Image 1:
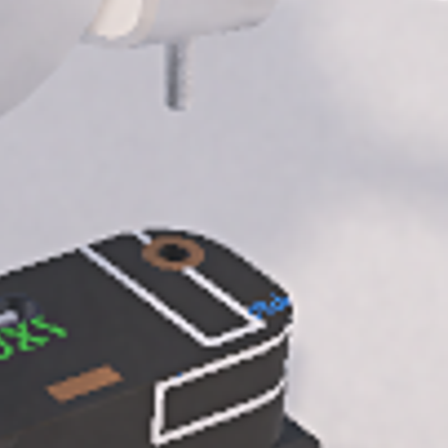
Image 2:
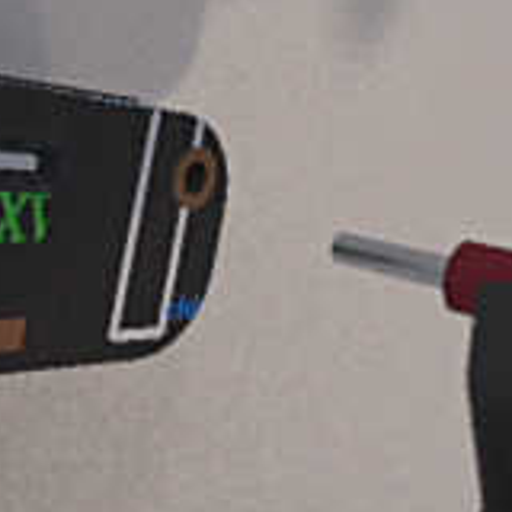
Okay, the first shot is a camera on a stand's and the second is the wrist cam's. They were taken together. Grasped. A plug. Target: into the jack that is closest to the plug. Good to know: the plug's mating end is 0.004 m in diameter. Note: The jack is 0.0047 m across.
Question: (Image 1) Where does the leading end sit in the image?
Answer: (178, 106)
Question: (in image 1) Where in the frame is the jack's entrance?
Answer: (173, 253)
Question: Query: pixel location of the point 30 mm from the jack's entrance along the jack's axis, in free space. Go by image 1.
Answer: (186, 67)
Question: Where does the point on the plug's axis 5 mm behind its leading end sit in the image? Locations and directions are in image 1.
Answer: (178, 74)
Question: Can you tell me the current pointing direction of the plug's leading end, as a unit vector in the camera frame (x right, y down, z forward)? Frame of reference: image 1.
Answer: [0.02, 0.85, 0.53]
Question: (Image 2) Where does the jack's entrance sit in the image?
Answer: (195, 178)
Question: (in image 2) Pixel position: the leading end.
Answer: (337, 247)
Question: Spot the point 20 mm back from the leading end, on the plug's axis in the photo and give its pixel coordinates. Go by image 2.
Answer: (476, 279)
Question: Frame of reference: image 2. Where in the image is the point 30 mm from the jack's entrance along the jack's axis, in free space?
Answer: (380, 217)
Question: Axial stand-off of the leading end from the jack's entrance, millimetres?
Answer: 27.4 mm
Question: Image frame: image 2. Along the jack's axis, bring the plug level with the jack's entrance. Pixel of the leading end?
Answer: (166, 207)
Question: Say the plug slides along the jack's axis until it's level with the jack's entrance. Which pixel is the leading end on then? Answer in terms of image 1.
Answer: (166, 276)
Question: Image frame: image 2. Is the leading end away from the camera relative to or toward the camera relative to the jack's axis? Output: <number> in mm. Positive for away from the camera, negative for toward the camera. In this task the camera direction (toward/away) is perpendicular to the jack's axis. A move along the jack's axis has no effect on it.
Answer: -4.1
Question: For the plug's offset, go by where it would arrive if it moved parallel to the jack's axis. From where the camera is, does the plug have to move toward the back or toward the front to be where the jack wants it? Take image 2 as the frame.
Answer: back
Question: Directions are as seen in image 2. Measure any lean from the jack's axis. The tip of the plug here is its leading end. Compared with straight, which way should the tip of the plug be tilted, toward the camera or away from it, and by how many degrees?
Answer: Toward the camera, 3°
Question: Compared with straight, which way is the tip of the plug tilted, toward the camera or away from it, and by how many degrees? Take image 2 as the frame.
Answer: Away from the camera, 3°
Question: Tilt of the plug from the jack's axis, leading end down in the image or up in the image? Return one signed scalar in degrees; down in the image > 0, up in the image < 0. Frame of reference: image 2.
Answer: 0
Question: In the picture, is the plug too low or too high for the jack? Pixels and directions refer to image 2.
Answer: It's too low in the picture.
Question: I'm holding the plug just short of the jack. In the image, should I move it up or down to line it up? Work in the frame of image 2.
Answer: up
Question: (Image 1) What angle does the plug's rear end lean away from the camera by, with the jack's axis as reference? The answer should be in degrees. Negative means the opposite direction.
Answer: -2
